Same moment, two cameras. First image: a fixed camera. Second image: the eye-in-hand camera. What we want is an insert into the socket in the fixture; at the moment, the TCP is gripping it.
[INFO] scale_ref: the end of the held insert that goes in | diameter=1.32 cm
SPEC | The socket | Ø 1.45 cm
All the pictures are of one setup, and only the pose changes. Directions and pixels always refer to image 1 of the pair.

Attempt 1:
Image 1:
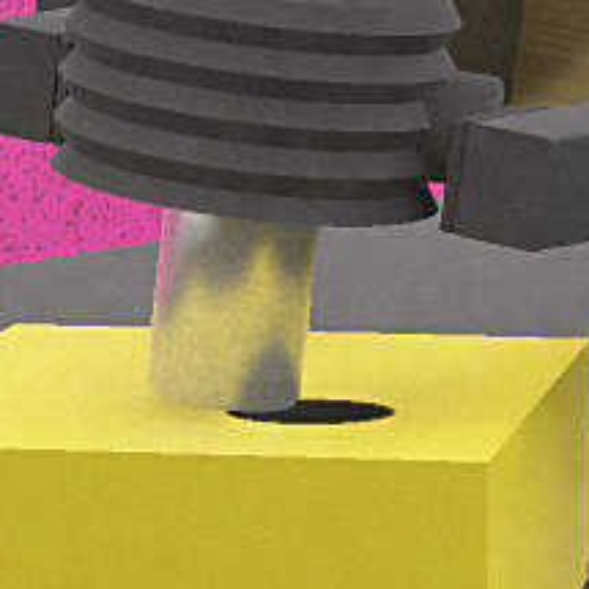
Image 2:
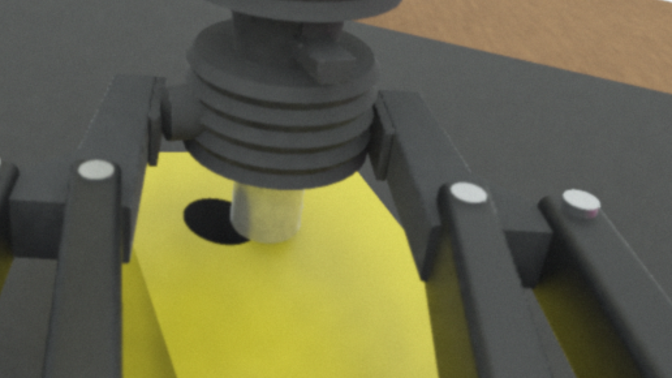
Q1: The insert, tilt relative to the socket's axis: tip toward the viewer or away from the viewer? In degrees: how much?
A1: 4° away
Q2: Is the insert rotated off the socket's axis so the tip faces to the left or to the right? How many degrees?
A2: 7° left
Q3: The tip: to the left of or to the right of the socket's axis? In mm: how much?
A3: 7.5 mm left
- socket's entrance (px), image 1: (311, 411)

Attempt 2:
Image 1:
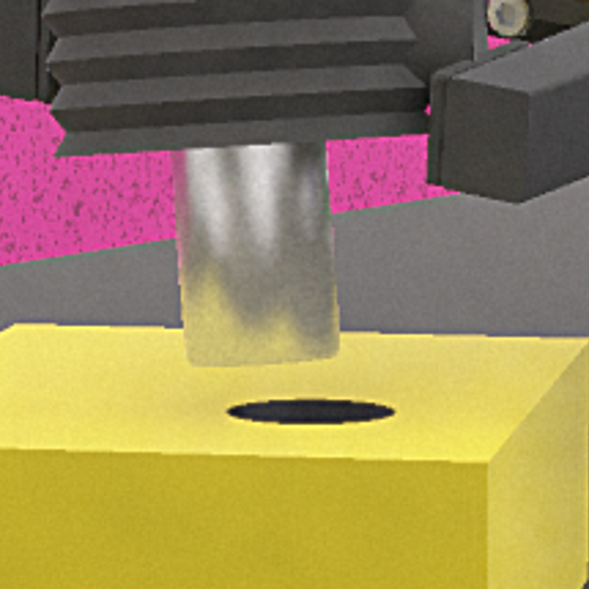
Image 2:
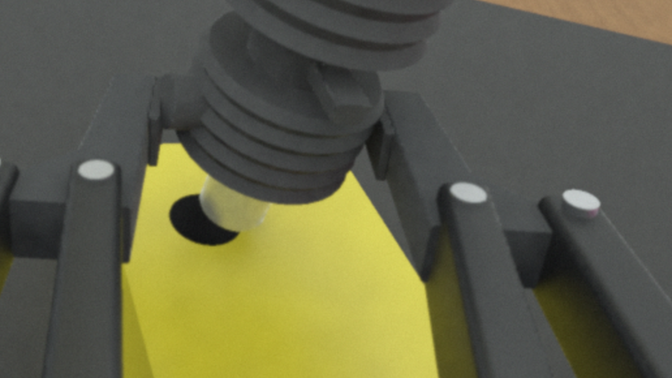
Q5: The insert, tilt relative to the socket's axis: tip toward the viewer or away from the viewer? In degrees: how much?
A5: 5° toward
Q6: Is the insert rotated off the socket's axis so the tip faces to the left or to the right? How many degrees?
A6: 4° right
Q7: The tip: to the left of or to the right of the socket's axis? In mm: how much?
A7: 4.0 mm left
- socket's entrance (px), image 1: (311, 411)

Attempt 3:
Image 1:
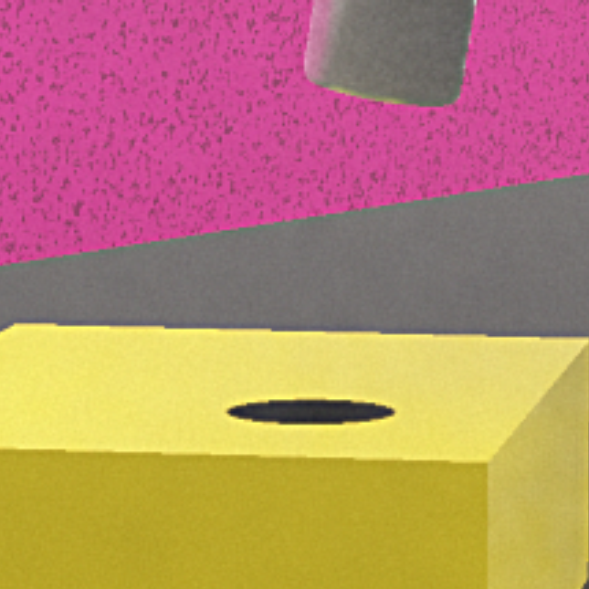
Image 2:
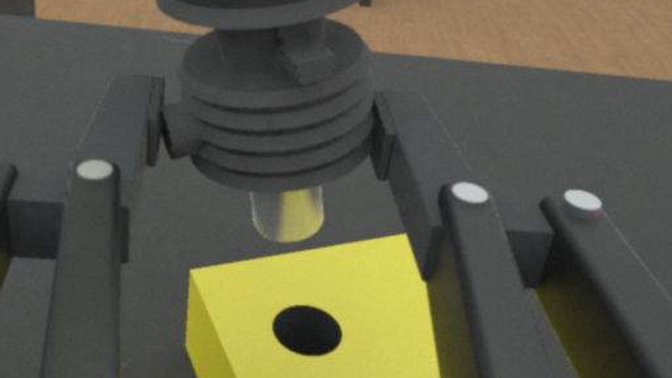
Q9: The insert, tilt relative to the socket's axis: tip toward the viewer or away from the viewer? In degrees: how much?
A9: 5° away
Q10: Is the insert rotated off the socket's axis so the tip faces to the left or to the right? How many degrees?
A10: 9° left
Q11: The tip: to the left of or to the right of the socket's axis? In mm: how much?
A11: 6.0 mm right
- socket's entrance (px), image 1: (311, 411)

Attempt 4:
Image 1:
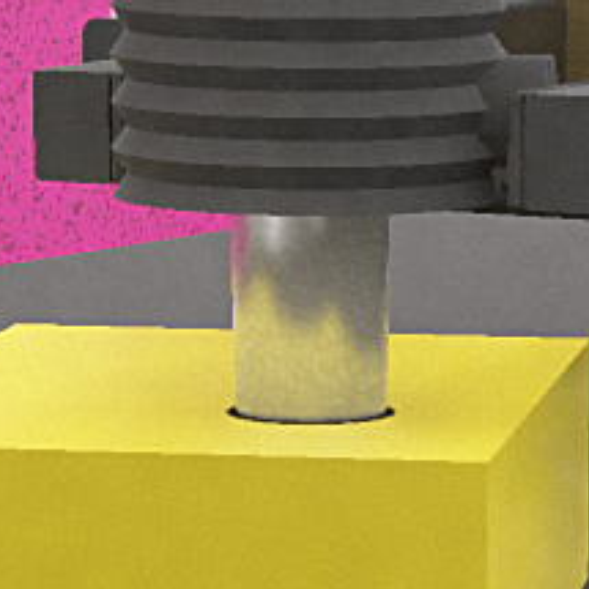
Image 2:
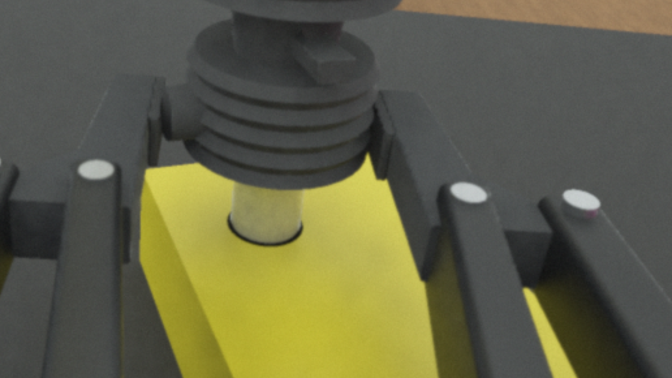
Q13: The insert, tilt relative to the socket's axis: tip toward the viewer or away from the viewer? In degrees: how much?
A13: 0°
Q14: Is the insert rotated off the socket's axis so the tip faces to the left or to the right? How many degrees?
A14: 0°
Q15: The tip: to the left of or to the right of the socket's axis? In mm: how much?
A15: 0.0 mm
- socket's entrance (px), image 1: (311, 411)
